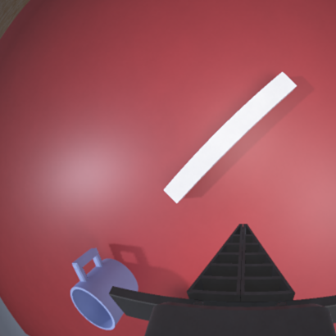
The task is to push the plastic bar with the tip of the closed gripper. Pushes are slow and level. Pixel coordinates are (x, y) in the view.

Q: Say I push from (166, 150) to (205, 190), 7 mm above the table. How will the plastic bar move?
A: It slides, and turns counterclockwise by about 25° (seen from above).
